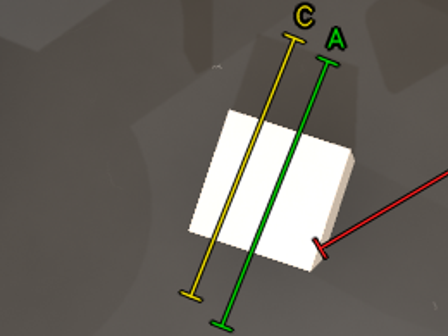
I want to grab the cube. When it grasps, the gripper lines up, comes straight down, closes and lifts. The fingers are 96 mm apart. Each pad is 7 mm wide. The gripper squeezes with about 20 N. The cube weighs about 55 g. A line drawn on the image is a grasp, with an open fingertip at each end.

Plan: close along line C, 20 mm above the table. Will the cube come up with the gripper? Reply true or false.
true
